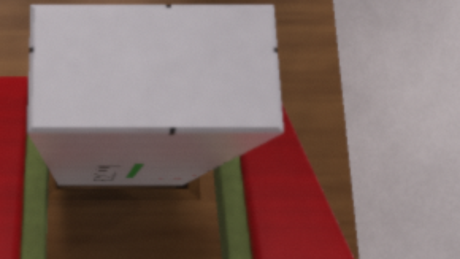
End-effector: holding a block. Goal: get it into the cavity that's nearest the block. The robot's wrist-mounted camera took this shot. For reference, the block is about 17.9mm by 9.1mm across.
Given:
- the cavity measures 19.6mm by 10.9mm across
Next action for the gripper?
It's lined up and straight, so slide it straight in.
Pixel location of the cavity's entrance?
(121, 150)
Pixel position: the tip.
(120, 151)
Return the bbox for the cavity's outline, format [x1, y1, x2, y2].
[55, 112, 189, 188]
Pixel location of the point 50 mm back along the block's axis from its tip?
(138, 104)
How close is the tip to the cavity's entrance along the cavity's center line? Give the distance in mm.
Hard to tell from nearly end-on: probably 0 to 8 mm. A side view would help.
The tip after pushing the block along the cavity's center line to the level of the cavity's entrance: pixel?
(119, 153)
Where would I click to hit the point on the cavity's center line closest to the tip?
(122, 147)
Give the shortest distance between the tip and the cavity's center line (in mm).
0.7 mm
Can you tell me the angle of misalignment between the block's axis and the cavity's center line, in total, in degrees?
0°
